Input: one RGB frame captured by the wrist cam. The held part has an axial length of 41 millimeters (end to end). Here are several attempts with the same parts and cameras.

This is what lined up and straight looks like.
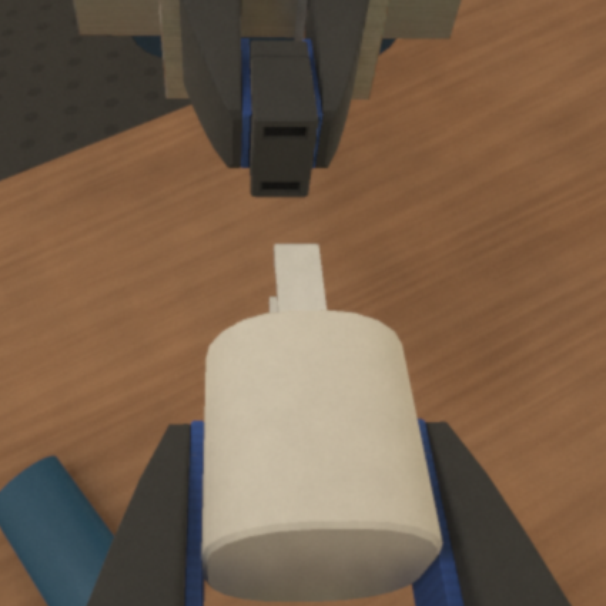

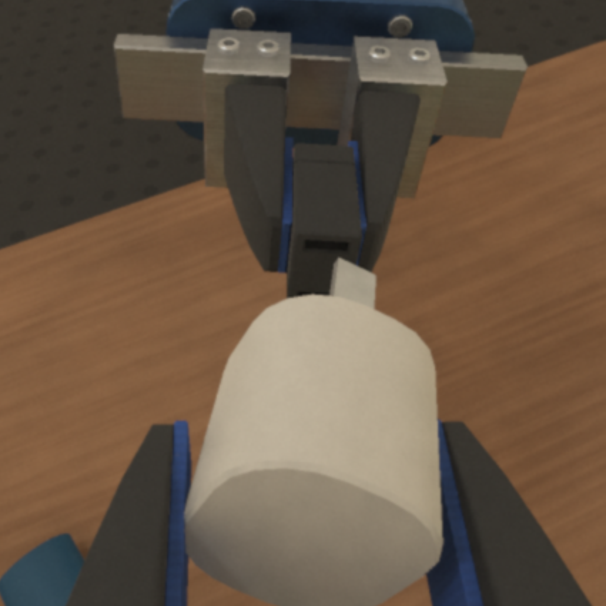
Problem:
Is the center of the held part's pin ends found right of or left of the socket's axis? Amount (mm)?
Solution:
1.9 mm right
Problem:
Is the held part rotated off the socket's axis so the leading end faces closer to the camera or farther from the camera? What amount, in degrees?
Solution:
8° farther
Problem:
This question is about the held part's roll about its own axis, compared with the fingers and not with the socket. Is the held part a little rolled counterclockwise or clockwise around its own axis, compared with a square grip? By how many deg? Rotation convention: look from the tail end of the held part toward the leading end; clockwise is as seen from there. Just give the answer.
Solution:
22° clockwise
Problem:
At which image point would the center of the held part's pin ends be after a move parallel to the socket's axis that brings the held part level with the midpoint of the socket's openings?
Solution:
[333, 261]
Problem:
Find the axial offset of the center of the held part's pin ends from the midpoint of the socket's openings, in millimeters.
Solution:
7.0

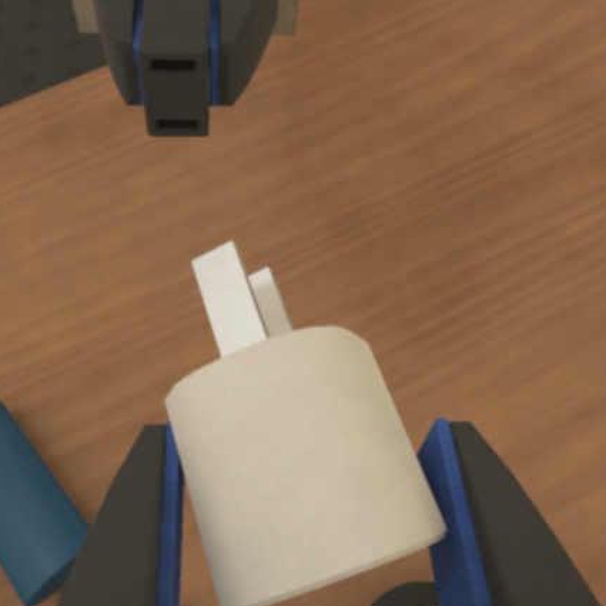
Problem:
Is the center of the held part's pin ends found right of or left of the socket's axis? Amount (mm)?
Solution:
9.5 mm right
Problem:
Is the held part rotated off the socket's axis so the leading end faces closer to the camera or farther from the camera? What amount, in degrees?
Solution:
8° closer
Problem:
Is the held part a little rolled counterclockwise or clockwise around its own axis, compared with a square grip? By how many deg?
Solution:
27° counterclockwise
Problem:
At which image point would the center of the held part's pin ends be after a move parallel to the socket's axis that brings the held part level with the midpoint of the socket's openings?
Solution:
[231, 113]
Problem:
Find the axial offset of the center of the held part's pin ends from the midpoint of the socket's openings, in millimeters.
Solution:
30.9

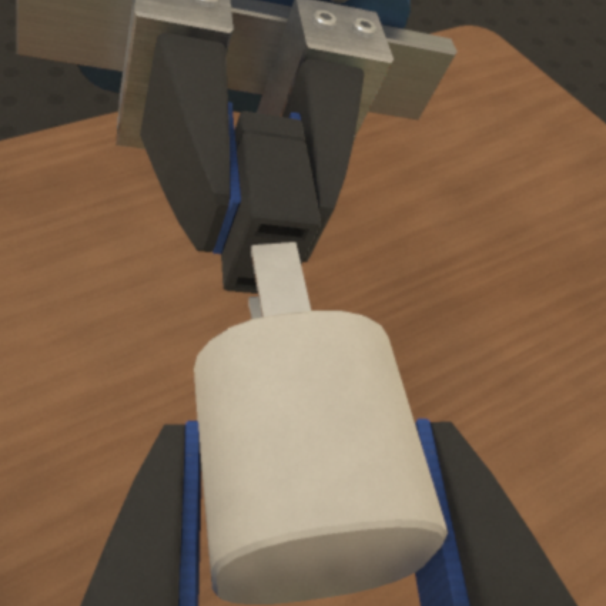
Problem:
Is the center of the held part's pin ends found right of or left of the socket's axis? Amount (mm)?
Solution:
0.2 mm left
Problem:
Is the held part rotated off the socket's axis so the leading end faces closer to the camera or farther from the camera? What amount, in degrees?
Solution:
1° closer
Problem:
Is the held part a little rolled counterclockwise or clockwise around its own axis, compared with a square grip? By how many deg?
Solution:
0°
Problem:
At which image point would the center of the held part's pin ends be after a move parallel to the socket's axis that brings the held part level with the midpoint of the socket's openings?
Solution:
[268, 259]
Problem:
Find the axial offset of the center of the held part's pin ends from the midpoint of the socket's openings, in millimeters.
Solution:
2.5

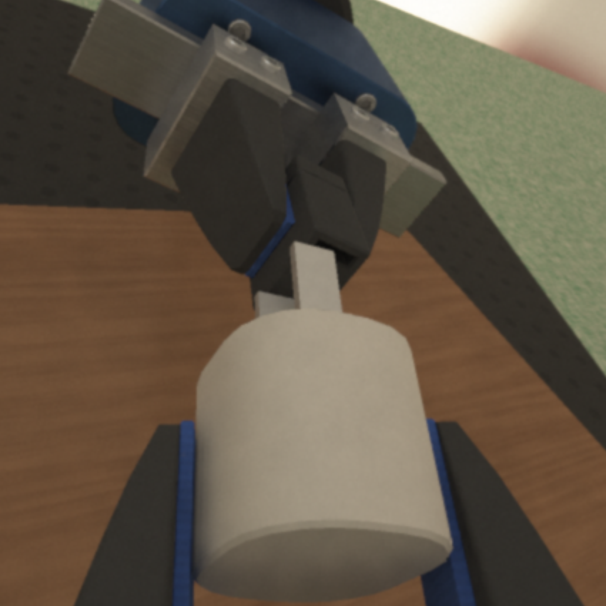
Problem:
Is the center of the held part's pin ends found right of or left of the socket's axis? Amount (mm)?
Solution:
2.4 mm left
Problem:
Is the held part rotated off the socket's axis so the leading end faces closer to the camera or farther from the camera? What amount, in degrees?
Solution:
13° closer
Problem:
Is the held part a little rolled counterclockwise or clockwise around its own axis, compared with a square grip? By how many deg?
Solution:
21° clockwise
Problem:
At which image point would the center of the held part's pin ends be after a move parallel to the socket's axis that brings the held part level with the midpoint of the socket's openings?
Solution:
[290, 262]
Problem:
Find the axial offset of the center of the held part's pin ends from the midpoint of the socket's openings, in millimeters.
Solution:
2.7

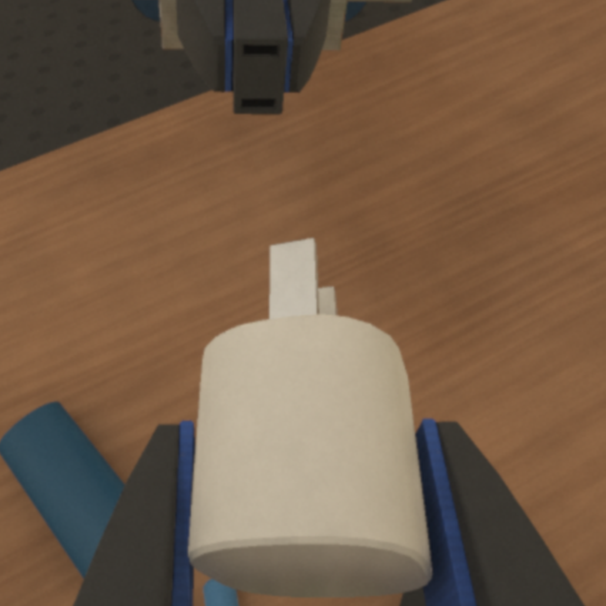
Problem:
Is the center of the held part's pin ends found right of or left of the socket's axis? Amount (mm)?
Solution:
4.9 mm right
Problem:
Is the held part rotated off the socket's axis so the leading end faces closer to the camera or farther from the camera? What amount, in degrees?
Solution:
6° closer
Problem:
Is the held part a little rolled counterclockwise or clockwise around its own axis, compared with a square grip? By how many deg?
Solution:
20° counterclockwise
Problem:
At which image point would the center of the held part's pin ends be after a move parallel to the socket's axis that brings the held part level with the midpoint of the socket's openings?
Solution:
[282, 68]
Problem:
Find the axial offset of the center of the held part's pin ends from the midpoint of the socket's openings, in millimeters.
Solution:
54.2

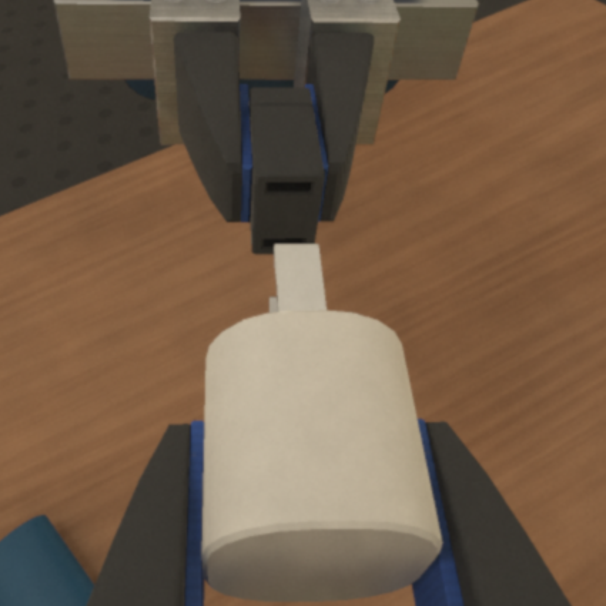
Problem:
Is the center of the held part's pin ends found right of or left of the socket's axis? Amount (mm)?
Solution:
0.0 mm
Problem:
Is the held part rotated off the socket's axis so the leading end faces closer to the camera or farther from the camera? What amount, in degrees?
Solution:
2° closer
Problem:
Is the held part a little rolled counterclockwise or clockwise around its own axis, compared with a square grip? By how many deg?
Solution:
0°
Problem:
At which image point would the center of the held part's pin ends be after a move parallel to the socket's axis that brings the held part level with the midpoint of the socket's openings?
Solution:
[286, 217]
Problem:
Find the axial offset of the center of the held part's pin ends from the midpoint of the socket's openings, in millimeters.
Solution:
11.8

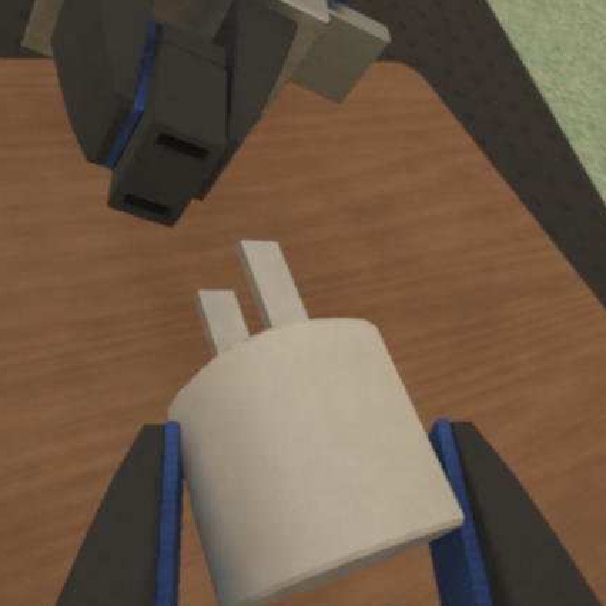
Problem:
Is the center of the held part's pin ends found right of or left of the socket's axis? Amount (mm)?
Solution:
10.3 mm right
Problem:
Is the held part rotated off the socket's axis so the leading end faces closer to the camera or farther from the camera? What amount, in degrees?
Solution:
8° closer
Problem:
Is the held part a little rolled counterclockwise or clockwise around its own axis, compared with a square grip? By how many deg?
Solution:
30° clockwise
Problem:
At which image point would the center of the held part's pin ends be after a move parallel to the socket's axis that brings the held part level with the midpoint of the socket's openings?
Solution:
[232, 226]
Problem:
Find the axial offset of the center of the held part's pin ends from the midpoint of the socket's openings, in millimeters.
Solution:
8.0
